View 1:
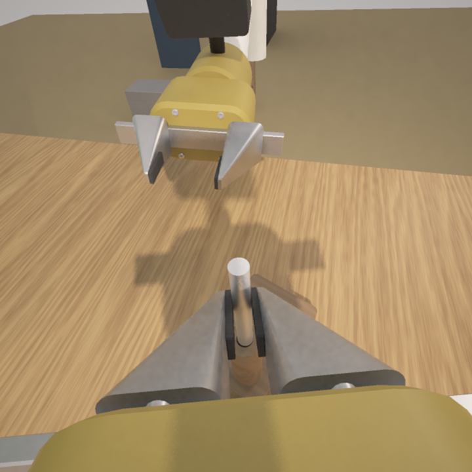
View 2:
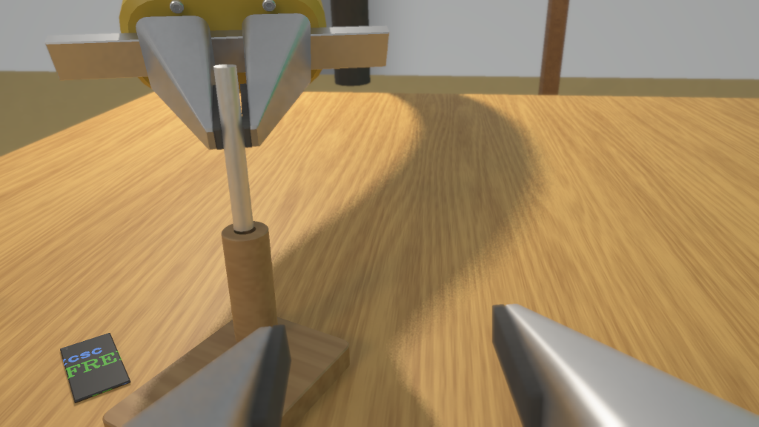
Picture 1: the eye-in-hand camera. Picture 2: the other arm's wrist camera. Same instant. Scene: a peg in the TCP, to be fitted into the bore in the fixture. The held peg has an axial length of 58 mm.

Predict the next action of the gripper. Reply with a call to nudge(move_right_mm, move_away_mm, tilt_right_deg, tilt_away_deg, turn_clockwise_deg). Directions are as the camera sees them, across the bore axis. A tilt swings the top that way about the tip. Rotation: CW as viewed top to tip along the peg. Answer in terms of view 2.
nudge(0.3, -0.1, 0, 0, 0)
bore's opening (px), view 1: (244, 339)
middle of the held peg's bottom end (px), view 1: (245, 338)
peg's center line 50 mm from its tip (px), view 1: (239, 279)
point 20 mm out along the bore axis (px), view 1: (242, 320)
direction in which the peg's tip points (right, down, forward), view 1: [0.06, 0.67, 0.74]
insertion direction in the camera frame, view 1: [0.06, 0.67, 0.74]
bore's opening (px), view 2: (244, 229)
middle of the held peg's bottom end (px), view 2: (243, 227)
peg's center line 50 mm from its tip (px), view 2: (227, 89)
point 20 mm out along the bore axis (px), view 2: (238, 178)
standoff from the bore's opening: 1.1 mm
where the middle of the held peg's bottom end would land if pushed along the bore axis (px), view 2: (244, 229)
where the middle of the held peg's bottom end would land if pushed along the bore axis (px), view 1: (245, 339)
